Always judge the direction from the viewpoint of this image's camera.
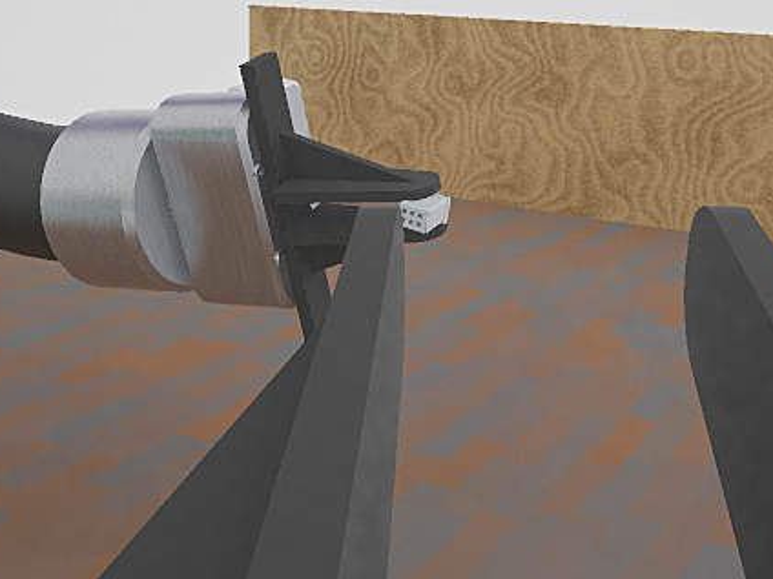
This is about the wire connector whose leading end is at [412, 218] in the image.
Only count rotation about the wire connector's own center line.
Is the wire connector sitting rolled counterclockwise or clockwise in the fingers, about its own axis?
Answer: clockwise
